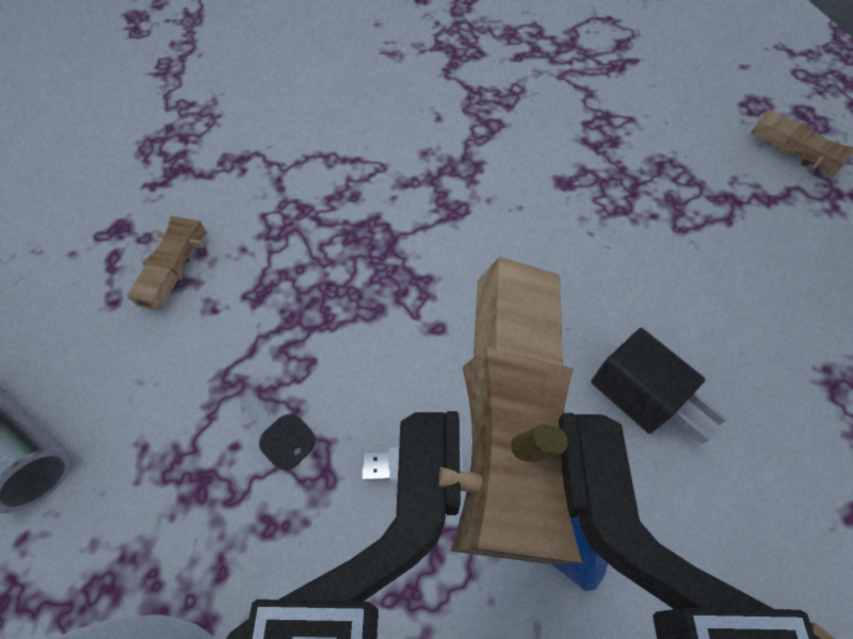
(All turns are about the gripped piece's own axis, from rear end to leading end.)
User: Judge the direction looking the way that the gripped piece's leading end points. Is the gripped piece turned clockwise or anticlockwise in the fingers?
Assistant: Clockwise
